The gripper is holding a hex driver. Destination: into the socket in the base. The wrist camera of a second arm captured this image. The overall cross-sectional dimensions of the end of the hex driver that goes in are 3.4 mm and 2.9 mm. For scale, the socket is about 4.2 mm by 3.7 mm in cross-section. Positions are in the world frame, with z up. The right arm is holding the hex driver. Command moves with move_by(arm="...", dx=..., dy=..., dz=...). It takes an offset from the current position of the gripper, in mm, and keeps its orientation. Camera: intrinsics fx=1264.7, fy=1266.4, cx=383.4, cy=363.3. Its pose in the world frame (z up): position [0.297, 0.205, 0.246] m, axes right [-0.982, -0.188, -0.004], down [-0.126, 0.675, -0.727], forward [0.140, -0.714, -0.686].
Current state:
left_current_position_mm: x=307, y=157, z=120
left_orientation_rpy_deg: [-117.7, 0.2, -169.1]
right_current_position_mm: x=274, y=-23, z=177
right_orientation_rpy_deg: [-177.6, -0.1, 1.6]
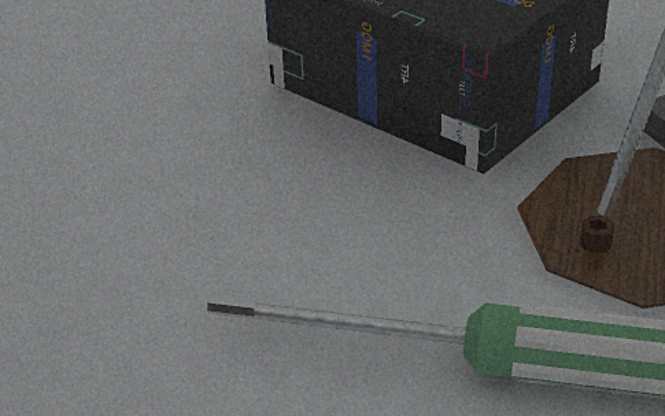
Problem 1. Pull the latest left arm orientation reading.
[-117.7, 0.2, -169.1]
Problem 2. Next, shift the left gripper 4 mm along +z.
move_by(arm="left", dx=0, dy=0, dz=4)
